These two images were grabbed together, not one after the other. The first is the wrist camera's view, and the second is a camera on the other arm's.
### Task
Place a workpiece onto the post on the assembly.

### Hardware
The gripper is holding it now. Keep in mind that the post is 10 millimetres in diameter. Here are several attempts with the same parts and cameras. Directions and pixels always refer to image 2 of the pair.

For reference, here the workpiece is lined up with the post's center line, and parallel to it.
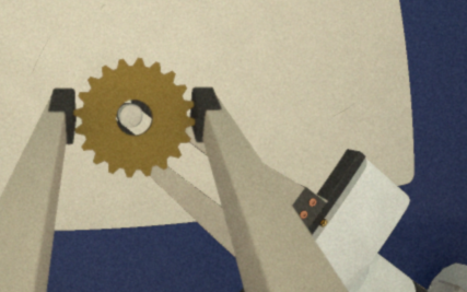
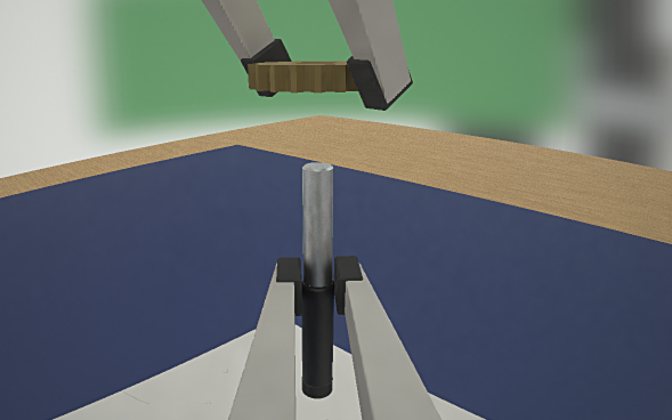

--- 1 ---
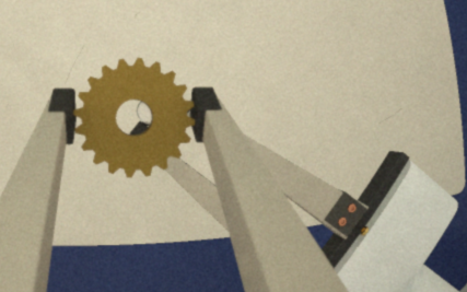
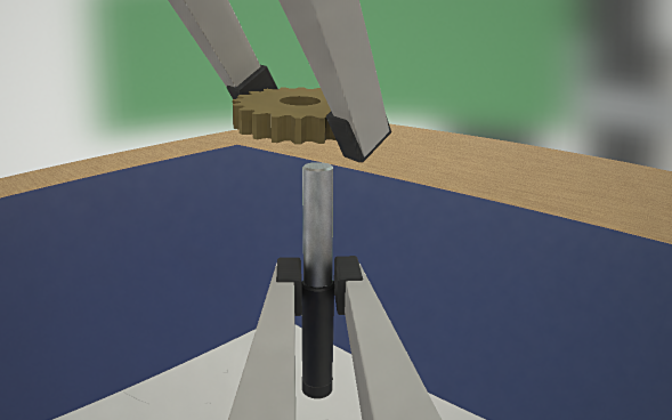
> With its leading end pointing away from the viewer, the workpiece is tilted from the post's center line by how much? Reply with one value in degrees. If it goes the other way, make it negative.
+7.0
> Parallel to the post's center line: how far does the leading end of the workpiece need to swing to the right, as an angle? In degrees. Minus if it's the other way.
+1.8
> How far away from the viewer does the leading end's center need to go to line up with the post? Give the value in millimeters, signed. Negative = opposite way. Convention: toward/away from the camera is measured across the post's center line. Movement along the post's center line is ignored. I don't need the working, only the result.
-1.9
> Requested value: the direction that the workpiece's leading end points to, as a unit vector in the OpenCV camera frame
[-0.01, 0.91, 0.40]
